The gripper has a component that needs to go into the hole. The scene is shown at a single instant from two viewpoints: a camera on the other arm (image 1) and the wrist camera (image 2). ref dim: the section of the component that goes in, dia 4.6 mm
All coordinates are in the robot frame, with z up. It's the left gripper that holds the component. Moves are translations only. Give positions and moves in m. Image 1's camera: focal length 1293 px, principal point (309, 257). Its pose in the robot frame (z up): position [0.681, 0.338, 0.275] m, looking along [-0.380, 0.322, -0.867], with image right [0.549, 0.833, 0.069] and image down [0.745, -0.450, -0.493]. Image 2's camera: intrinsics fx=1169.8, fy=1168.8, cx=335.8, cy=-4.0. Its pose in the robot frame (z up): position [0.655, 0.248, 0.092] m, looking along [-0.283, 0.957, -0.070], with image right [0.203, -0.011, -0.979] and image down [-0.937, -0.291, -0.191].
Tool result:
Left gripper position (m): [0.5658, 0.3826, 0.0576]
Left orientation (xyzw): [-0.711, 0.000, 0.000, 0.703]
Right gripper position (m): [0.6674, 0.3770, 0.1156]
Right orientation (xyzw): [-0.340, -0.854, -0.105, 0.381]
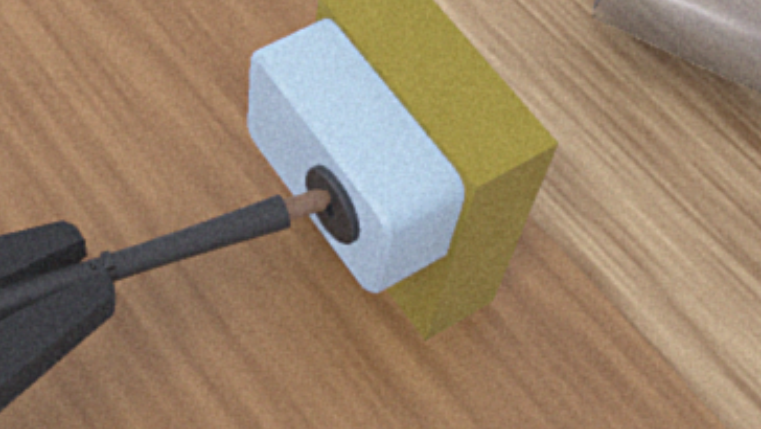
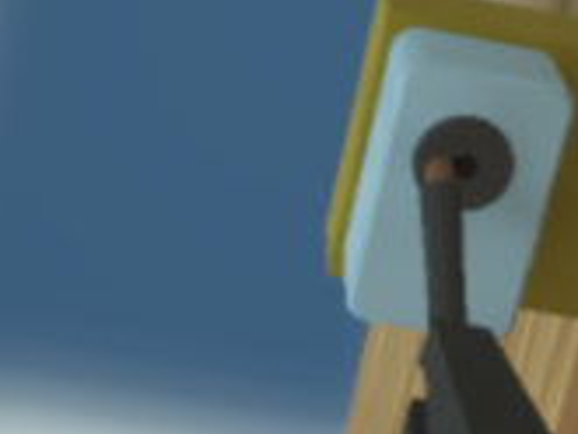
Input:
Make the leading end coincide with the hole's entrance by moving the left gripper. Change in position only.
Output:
[0.0000, 0.0004, -0.0044]
